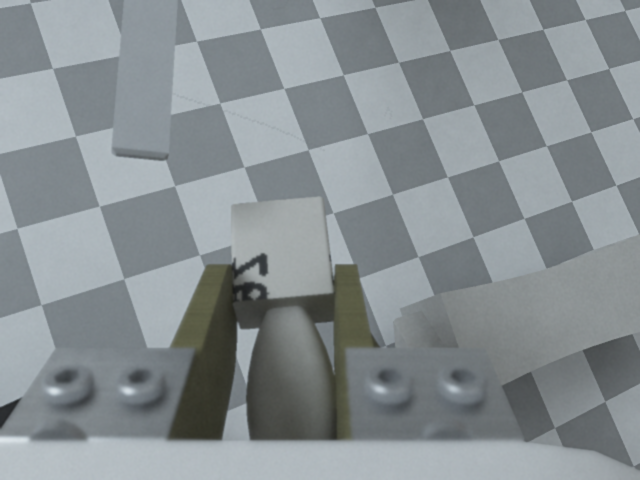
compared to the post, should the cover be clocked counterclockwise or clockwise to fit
clockwise

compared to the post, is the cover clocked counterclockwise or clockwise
counterclockwise

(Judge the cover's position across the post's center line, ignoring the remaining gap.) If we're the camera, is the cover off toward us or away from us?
away from us

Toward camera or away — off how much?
18.4 mm away from the camera.

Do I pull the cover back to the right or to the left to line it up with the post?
left

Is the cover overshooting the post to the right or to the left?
right

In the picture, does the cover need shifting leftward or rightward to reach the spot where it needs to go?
It needs shifting leftward.

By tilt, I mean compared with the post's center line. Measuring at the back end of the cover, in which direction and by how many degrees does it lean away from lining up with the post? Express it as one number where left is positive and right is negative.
-2°

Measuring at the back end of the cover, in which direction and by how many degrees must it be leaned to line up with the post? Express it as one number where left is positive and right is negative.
+2°

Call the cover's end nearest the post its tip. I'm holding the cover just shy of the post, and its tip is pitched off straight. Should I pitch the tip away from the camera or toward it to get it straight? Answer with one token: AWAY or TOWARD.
TOWARD

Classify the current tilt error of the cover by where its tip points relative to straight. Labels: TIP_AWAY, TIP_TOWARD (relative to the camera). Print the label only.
TIP_AWAY

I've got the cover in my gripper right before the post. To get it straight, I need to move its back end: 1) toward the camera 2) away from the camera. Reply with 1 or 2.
2
